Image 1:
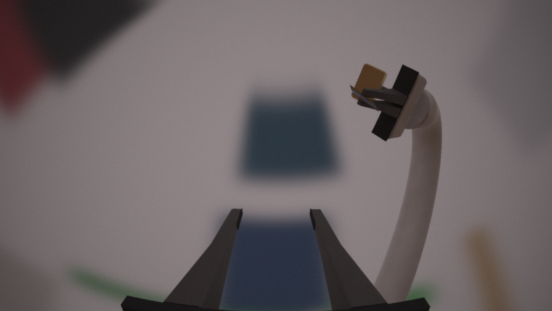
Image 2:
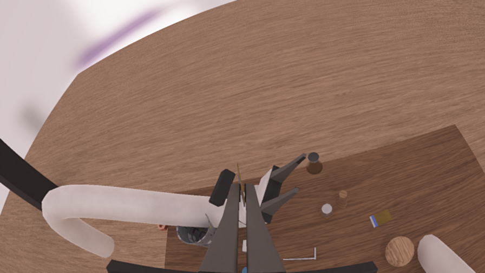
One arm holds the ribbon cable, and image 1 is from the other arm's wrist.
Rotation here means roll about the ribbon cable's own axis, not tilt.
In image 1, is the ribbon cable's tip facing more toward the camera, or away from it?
toward
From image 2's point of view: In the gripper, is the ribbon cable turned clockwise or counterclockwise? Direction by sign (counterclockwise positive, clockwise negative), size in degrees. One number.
11
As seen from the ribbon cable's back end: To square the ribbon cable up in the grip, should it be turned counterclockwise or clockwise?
clockwise
